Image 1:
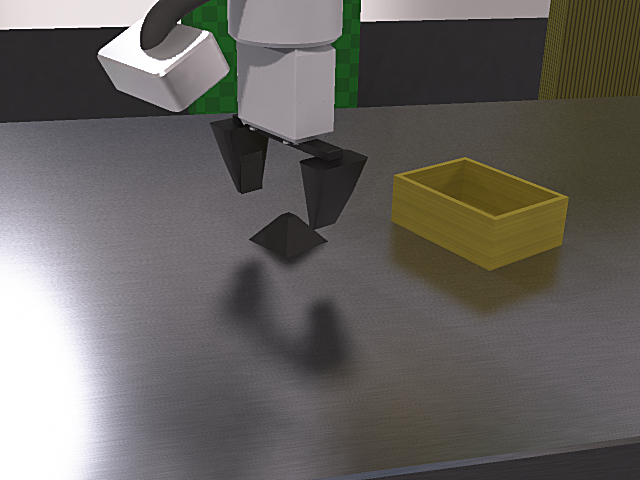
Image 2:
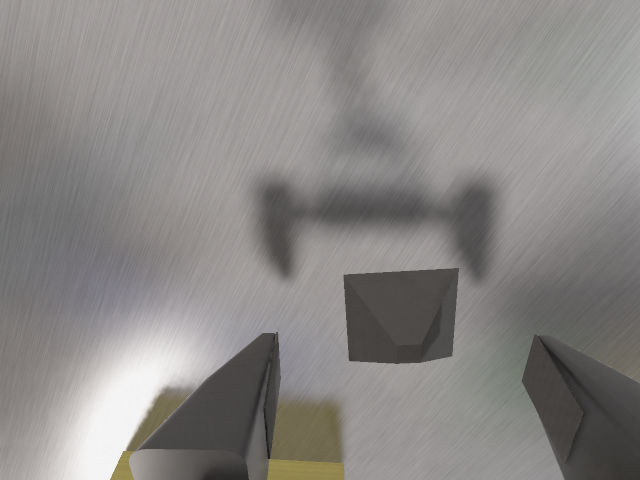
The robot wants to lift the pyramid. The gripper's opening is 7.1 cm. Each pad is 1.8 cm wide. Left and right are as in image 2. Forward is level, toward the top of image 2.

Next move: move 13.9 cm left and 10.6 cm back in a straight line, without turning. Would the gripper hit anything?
Yes.
